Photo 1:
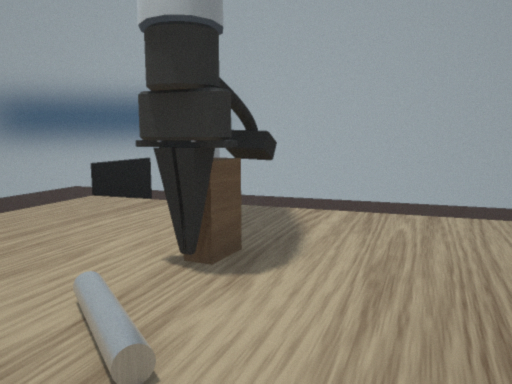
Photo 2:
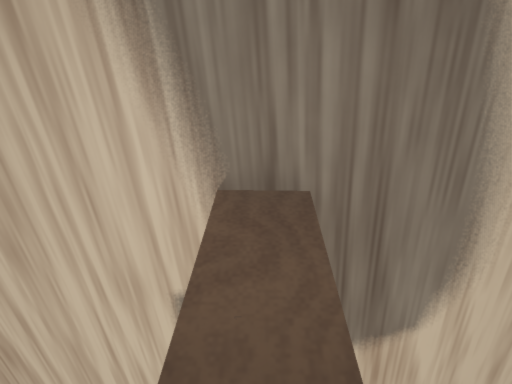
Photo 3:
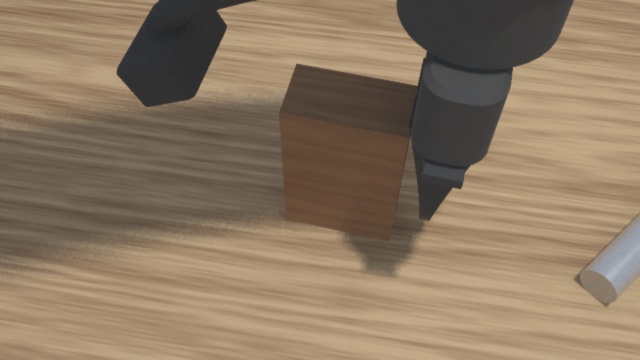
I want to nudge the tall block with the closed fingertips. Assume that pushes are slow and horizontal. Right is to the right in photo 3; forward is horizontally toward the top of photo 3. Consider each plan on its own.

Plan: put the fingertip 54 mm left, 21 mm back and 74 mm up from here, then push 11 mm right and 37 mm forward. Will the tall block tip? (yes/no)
yes

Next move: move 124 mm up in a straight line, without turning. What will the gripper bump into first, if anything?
Nothing

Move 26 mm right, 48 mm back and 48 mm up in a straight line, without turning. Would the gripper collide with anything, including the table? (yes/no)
no
